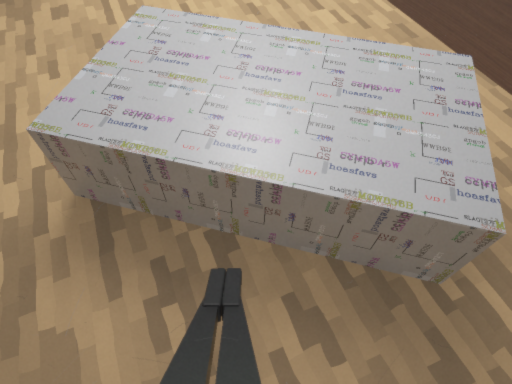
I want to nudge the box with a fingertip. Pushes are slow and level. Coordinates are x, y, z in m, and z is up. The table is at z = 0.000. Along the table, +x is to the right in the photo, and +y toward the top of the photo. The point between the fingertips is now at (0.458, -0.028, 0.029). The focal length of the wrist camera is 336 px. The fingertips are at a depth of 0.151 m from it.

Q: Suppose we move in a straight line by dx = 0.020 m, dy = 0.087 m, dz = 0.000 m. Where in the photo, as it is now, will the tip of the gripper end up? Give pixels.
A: (266, 136)

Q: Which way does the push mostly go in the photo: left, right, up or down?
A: up

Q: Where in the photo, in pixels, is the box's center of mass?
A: (271, 126)

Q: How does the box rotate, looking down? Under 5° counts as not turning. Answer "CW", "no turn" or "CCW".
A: no turn
